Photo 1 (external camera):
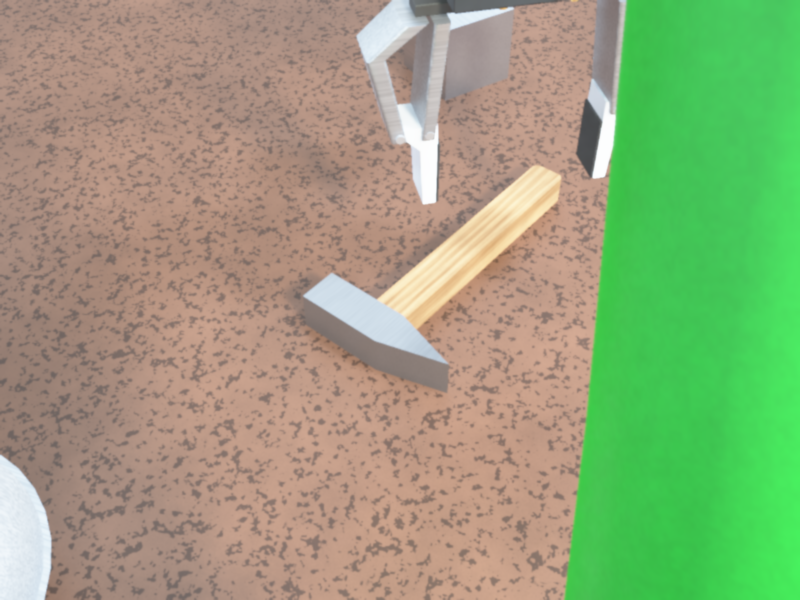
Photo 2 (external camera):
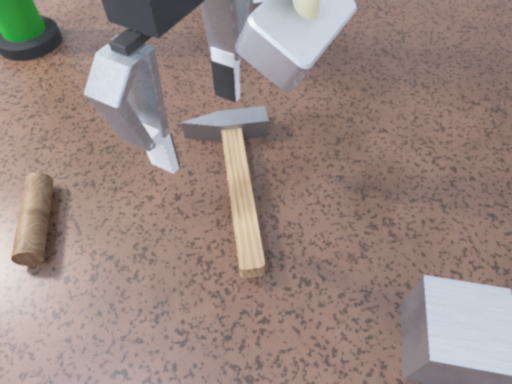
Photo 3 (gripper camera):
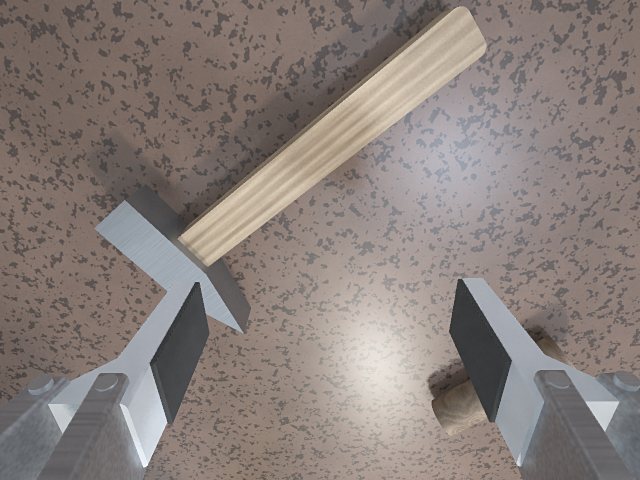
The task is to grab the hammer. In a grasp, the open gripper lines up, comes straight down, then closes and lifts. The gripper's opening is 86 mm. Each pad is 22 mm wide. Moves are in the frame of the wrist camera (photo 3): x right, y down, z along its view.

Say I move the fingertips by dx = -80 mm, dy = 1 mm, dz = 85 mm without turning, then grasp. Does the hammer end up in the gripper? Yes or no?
Yes

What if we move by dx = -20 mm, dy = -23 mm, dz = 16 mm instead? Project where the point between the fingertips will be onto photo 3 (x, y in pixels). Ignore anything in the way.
(275, 240)

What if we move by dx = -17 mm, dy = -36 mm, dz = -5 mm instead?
(278, 202)
